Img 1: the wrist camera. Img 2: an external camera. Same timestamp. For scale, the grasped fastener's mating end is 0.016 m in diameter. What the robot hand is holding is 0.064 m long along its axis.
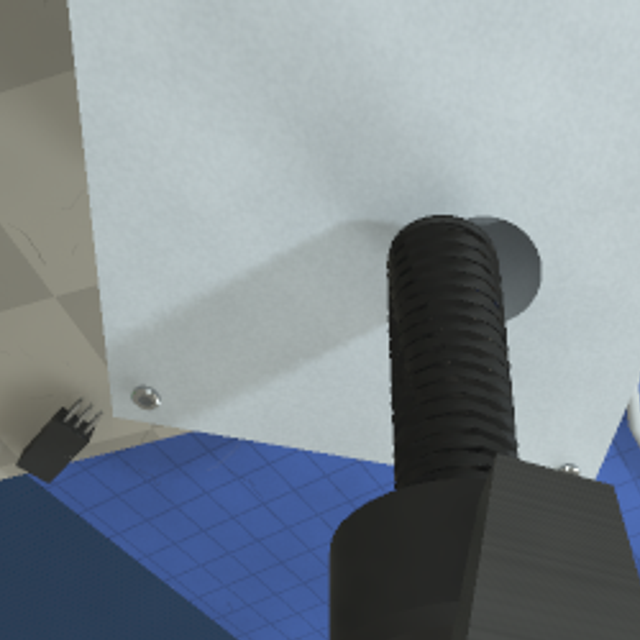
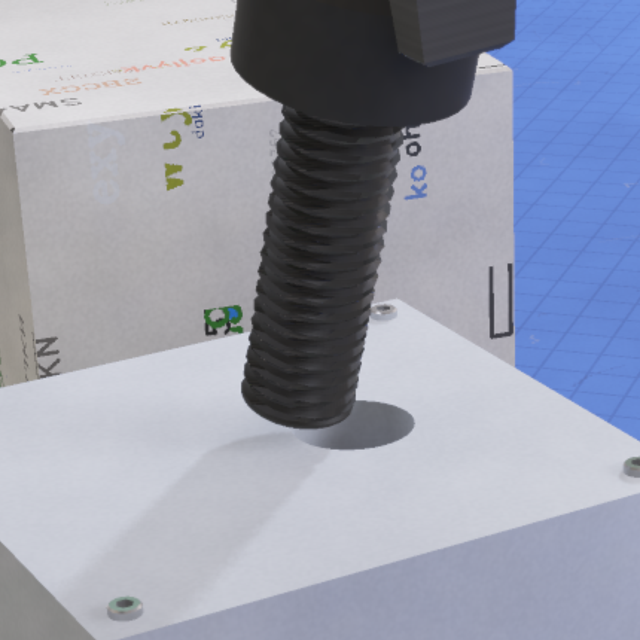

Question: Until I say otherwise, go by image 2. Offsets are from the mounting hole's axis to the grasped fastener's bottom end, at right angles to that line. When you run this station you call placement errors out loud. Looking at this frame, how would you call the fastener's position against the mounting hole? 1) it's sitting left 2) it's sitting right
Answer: 1
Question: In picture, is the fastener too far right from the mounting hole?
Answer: No
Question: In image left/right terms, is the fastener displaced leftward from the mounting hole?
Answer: Yes
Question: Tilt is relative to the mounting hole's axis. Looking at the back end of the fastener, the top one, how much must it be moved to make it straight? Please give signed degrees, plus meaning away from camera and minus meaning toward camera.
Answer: +9°
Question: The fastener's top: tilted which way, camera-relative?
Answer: Toward the camera.
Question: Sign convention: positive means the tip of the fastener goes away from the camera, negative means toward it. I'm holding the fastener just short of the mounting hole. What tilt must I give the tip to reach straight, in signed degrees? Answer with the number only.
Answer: -9
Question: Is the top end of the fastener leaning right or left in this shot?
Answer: Right.
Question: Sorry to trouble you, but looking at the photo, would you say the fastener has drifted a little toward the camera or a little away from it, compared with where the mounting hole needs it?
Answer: toward
